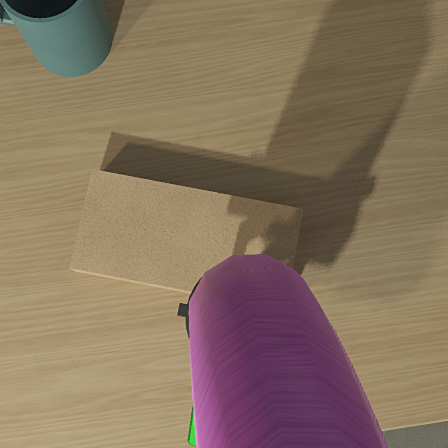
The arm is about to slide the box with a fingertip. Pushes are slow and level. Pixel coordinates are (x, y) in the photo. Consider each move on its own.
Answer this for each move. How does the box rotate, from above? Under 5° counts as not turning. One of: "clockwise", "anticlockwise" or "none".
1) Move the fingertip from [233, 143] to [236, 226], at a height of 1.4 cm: clockwise
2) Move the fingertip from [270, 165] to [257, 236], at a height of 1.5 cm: clockwise
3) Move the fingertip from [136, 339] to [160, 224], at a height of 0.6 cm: clockwise
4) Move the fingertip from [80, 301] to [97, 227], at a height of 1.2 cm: clockwise
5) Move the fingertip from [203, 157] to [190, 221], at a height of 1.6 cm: none
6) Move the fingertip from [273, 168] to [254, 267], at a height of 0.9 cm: clockwise
